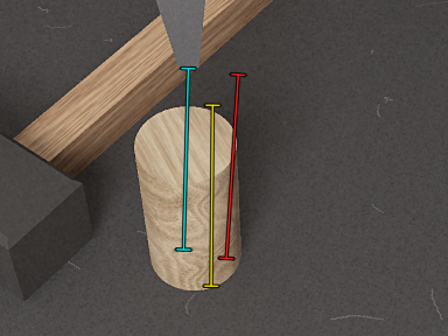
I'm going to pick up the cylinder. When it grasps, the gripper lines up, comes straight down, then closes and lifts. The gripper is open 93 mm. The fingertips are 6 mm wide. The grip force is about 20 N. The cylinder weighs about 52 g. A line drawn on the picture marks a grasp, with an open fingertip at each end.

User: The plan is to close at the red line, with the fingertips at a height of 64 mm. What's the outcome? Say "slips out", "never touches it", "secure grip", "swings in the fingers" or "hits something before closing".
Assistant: slips out
